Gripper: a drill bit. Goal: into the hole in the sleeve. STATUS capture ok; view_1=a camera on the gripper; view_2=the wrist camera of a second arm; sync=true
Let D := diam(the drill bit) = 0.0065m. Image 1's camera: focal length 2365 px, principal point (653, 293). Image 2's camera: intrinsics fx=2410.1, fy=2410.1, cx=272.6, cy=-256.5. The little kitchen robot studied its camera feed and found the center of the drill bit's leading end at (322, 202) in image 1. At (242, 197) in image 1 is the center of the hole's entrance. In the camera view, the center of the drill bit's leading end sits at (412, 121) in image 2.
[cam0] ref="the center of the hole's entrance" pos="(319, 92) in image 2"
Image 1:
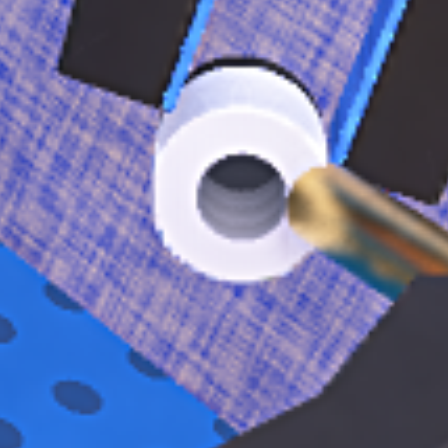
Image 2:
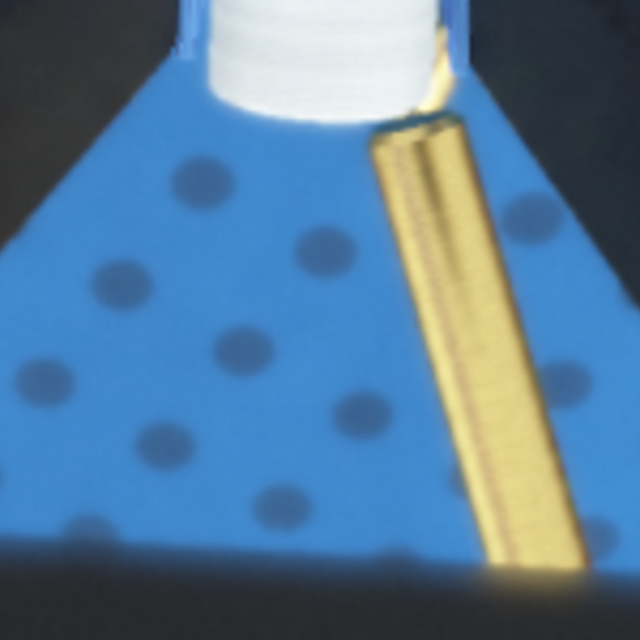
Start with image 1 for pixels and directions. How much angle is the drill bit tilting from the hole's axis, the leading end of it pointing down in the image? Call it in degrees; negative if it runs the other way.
-2

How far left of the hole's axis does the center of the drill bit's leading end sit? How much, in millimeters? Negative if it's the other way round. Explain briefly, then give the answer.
Leading end at (322, 202), hole at (242, 197)
Gap along the axis ≈ 1.0 mm
Pushed straight in, it lands at (322, 199)
Its miss has a component of 79.8 px right
Scale that way ≈ 12.98 px/mm
Offset = 79.8 / 12.98 = 6.1 mm
Answer: -6.1

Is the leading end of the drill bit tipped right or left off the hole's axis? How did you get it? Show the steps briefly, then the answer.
Leading end at (322, 202)
20 mm back along its center line: (427, 271)
If it were straight, that would be at (332, 269)
The difference has a component of 95.4 px right
At about 14.31 px/mm, that's 95.4 / 14.31 = 6.7 mm
Its back end leans asin(6.7 / 20) = 20° that way, so its leading end points left
Answer: Left
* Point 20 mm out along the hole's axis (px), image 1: (243, 263)
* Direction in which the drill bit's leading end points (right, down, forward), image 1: [-0.49, -0.27, 0.83]
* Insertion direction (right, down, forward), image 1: [-0.17, -0.27, 0.95]
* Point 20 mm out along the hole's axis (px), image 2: (304, 395)
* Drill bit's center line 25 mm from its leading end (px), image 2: (521, 503)
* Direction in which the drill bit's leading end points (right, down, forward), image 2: [-0.28, -0.96, -0.01]
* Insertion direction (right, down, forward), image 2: [0.05, -0.99, -0.12]
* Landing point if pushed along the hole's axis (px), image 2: (413, 105)
